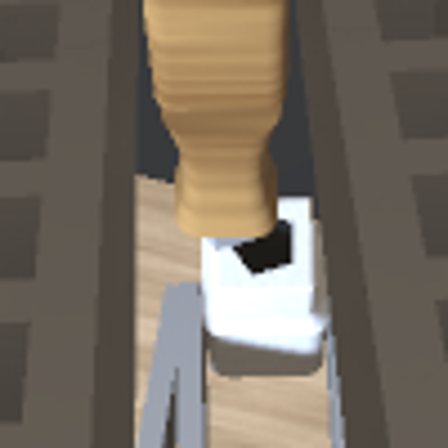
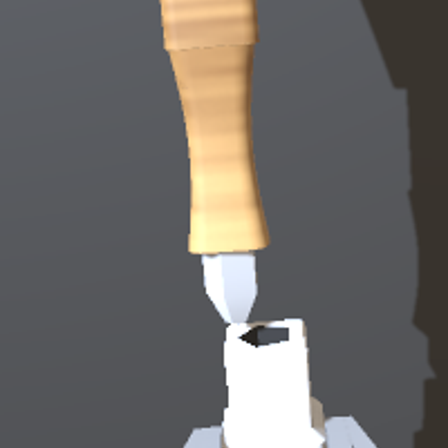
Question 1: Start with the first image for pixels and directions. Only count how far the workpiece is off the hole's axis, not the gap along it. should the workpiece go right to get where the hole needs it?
yes

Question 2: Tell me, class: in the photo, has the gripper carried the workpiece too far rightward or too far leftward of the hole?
It has carried it too far leftward.

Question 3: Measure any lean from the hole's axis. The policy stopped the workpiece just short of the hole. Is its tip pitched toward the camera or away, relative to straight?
Its tip is pitched toward the camera.

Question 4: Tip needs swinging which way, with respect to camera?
Away from the camera.
